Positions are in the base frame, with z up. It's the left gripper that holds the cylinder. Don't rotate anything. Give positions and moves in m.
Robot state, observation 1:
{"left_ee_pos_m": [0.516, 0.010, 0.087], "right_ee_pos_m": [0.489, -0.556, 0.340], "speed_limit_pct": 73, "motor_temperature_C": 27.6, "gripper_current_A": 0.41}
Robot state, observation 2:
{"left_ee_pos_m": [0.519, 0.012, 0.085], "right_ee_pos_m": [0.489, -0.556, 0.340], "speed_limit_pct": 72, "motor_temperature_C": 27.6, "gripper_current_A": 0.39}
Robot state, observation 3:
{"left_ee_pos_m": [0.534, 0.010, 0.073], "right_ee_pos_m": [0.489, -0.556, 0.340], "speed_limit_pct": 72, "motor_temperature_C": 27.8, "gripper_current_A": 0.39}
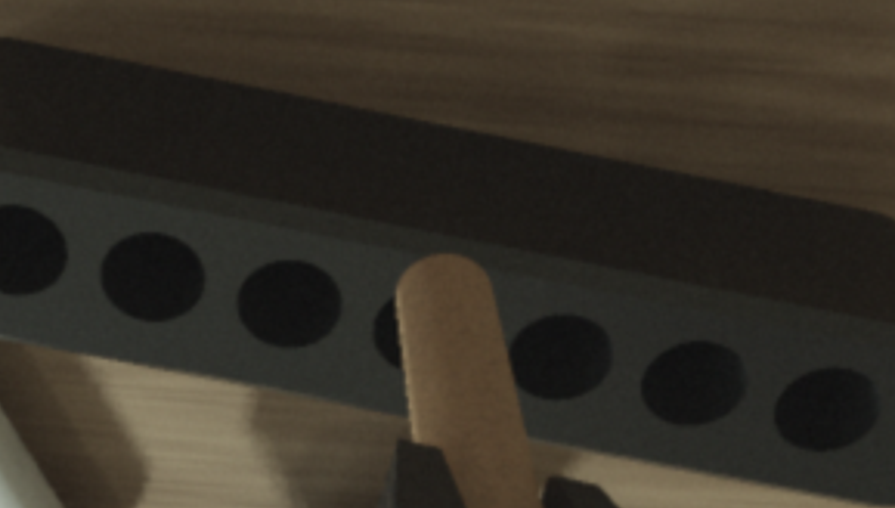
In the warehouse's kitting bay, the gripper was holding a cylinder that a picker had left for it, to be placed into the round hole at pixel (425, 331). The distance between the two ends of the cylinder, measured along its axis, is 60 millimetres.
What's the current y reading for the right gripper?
-0.556 m

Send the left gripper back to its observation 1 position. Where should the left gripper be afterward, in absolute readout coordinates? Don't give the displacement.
[0.516, 0.010, 0.087]
